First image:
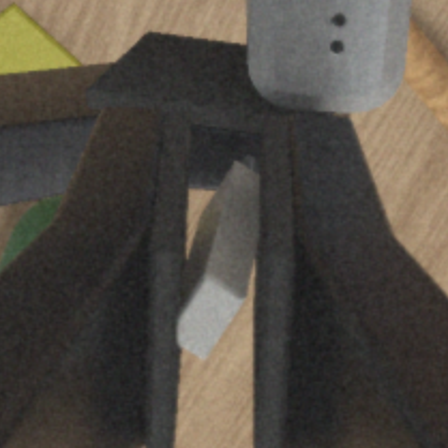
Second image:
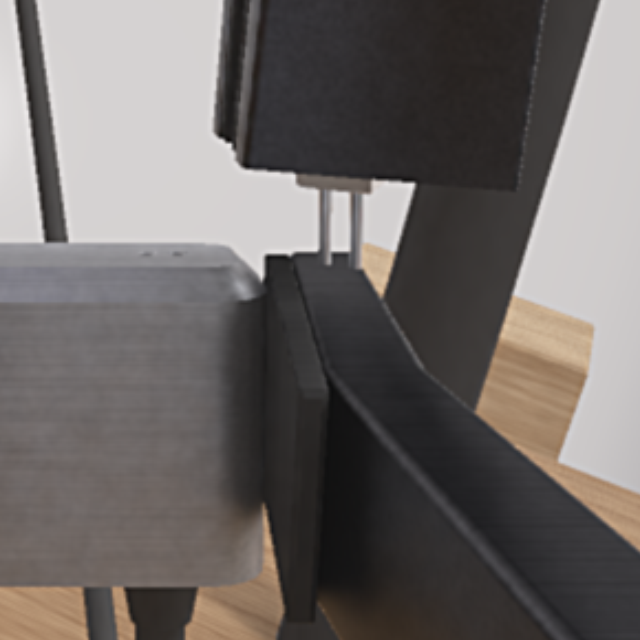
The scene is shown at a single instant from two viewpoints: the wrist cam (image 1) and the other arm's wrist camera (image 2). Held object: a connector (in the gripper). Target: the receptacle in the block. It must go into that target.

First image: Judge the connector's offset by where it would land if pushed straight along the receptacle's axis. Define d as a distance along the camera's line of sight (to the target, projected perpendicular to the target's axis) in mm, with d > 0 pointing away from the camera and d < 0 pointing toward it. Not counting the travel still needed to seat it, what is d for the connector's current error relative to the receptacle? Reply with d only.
12.0

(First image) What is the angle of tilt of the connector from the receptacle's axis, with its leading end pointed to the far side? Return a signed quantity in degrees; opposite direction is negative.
2

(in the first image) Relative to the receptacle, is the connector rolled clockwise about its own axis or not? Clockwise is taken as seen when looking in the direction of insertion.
yes

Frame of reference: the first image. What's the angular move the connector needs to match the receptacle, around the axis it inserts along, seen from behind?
28 degrees counterclockwise
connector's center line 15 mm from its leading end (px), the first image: (225, 236)
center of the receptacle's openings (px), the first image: (337, 34)
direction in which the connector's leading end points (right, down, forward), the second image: [0.02, 0.98, 0.20]
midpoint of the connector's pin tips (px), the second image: (340, 265)
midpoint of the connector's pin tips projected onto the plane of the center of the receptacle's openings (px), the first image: (242, 168)
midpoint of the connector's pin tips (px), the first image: (242, 171)
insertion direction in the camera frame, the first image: [0.02, -0.23, 0.97]
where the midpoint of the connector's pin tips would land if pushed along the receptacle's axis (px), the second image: (339, 272)
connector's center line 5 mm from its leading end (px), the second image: (340, 203)
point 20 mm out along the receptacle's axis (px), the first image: (355, 111)

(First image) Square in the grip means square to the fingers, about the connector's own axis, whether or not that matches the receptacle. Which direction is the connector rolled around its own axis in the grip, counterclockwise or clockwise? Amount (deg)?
29° clockwise
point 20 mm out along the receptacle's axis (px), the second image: (163, 13)
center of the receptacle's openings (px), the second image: (162, 253)
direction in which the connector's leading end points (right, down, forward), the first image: [0.12, -0.20, 0.97]
